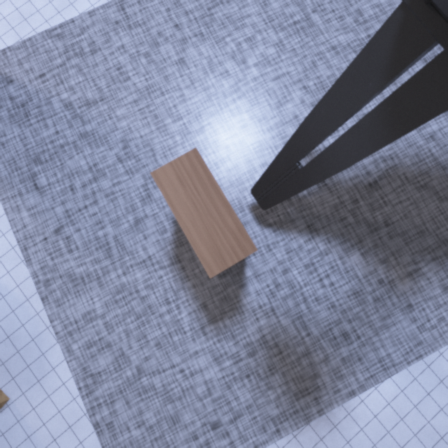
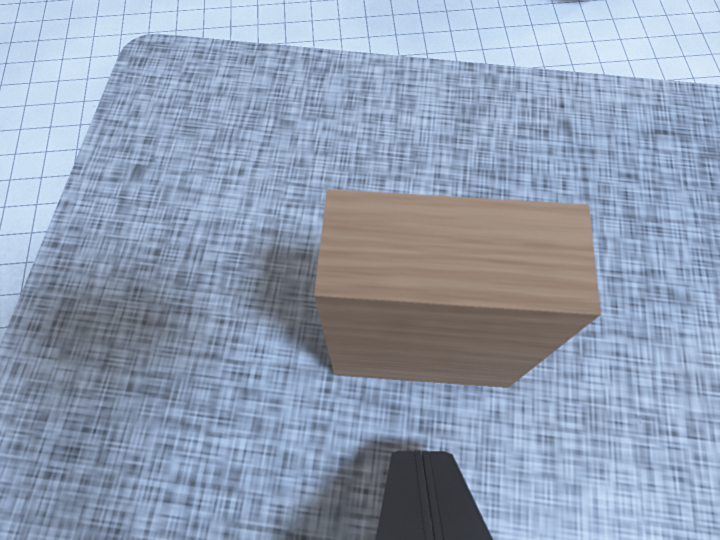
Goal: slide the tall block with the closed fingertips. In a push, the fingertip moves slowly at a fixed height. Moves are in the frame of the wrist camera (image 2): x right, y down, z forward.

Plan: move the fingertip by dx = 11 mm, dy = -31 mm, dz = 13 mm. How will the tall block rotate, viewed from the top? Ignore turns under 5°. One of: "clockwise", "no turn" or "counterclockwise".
counterclockwise

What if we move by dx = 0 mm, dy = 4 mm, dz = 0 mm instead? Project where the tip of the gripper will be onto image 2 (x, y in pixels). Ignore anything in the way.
[421, 469]

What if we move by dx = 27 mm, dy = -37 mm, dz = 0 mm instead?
[513, 330]

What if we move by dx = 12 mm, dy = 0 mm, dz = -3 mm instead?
[463, 460]

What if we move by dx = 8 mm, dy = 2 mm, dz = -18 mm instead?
[457, 488]
